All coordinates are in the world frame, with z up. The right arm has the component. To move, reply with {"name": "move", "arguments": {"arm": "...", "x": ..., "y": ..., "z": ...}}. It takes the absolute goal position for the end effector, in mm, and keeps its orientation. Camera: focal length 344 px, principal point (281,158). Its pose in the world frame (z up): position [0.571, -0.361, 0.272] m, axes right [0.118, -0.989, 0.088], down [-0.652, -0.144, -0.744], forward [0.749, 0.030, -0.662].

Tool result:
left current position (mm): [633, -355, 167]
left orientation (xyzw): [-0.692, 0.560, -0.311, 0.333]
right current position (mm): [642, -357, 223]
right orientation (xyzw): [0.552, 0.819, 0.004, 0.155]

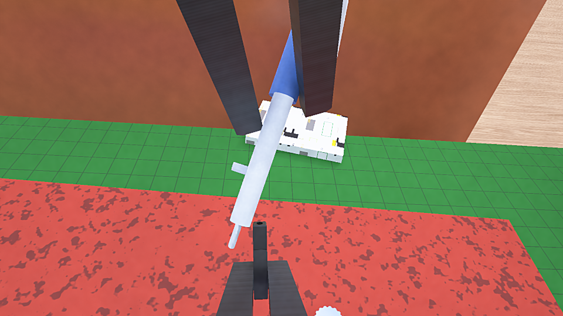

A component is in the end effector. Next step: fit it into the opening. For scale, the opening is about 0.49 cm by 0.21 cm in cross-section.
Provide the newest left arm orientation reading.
[-0.692, 0.560, -0.311, 0.333]
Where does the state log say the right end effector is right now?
[642, -357, 223]
